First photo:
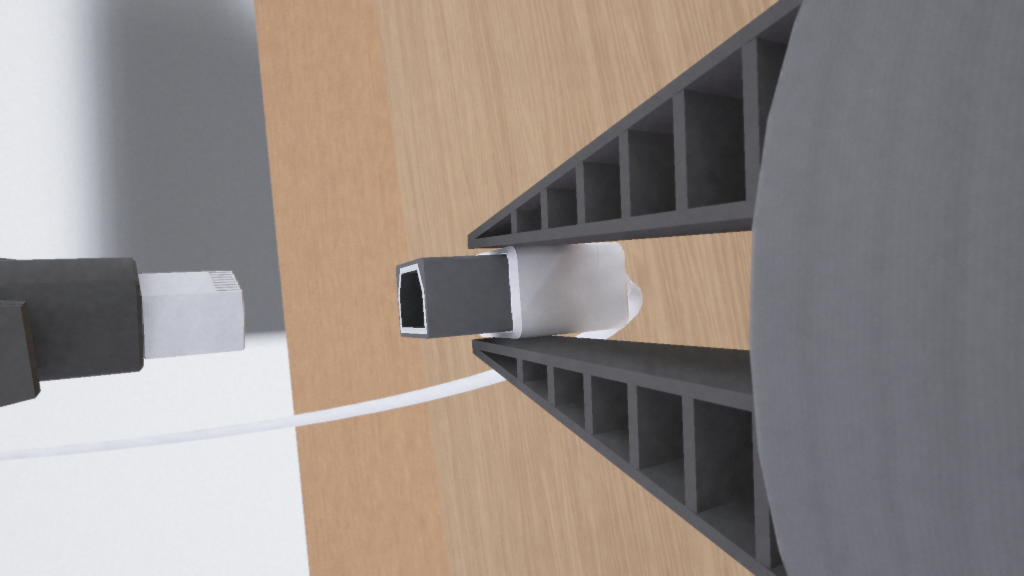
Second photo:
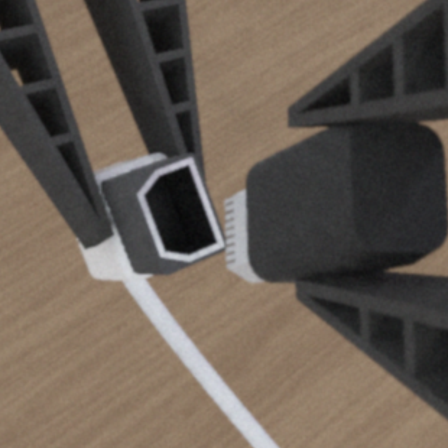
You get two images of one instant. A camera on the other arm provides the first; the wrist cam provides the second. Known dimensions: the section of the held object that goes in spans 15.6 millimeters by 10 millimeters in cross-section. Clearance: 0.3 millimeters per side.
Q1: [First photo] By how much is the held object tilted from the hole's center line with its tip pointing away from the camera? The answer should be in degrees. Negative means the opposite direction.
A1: +7
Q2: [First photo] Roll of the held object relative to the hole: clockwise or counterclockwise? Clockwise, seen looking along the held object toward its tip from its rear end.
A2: Clockwise
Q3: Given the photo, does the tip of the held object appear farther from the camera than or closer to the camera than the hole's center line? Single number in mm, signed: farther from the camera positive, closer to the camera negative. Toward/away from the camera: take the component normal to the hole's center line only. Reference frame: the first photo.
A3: +4.6
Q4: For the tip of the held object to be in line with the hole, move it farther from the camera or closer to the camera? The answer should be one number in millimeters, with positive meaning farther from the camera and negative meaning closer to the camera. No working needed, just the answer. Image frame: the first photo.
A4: -4.6
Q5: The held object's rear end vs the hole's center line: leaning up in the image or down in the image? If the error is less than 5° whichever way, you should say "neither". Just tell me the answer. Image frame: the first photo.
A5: neither
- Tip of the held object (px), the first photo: (237, 306)
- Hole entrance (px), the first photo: (411, 299)
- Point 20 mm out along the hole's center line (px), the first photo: (301, 307)
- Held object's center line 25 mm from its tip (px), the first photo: (68, 317)
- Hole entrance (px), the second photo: (179, 213)
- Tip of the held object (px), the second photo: (253, 235)
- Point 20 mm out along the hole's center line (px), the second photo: (222, 209)
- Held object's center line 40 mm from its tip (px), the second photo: (375, 194)
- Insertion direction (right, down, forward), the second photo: [-0.54, 0.03, 0.84]
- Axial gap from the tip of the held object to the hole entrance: 30.4 mm
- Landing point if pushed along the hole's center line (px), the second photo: (183, 237)
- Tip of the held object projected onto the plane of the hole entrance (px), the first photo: (404, 296)
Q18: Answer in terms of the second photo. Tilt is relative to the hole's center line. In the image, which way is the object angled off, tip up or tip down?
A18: Tip down
